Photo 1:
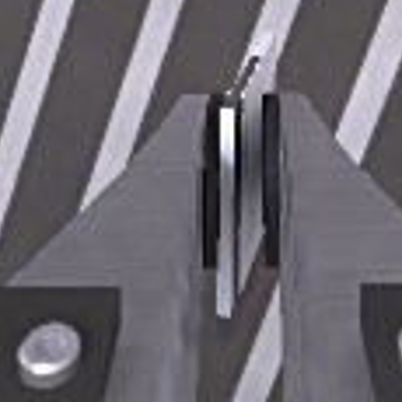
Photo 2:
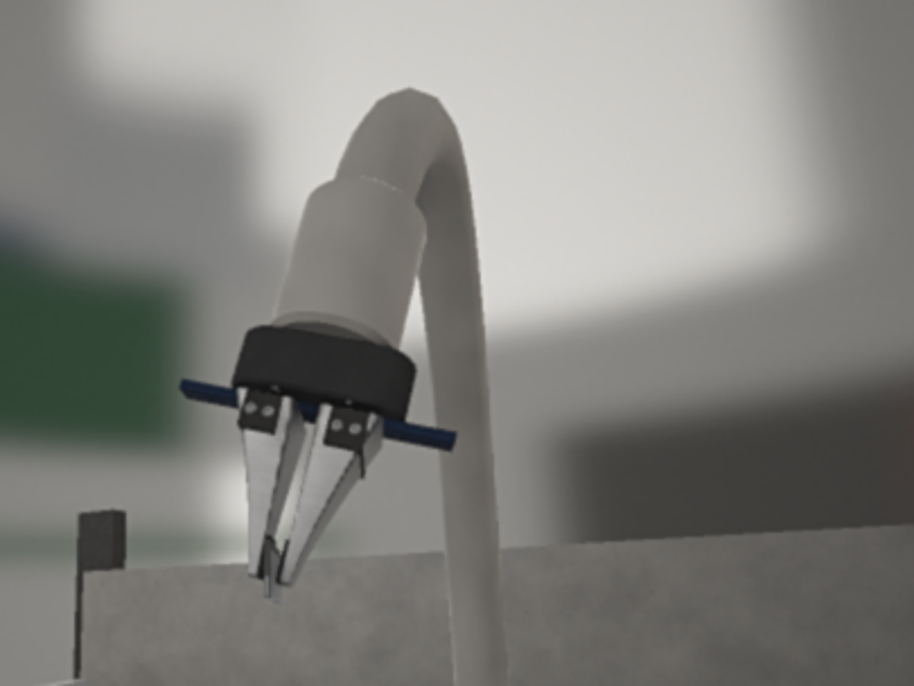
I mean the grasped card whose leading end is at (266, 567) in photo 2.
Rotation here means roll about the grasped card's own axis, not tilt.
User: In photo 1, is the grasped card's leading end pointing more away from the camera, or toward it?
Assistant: Away

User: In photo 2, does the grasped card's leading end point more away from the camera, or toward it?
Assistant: Toward

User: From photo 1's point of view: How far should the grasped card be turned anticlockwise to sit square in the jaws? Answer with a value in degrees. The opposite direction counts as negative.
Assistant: 15
